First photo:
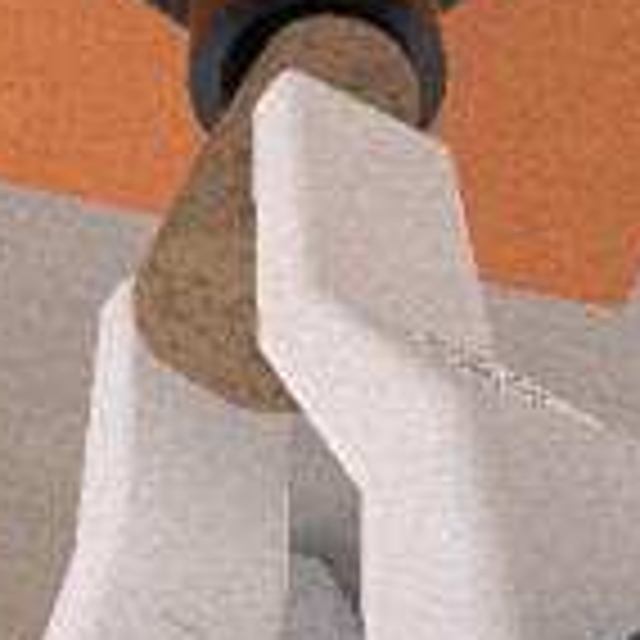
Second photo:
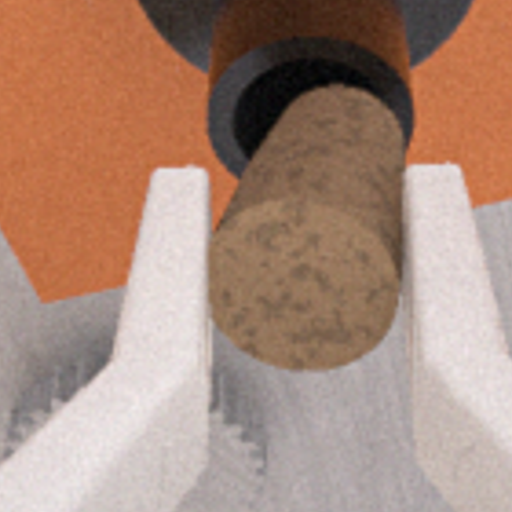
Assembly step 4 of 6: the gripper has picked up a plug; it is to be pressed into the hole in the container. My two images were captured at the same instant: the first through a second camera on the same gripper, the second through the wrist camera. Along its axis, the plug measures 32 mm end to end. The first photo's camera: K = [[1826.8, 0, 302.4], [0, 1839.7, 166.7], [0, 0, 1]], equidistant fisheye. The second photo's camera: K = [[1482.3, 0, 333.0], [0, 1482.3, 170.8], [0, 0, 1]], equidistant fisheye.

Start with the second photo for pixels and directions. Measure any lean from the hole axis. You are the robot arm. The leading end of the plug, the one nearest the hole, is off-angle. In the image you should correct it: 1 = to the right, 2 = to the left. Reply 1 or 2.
2
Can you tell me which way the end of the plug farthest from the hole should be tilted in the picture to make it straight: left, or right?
Right
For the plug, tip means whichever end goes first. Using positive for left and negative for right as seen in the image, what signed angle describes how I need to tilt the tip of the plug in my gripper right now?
9°
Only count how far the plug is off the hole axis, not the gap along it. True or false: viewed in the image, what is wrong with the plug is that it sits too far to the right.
True
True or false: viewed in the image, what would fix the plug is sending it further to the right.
False
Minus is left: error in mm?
3.4 mm
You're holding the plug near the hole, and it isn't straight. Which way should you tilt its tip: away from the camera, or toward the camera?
toward
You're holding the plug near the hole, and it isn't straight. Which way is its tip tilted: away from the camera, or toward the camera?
away
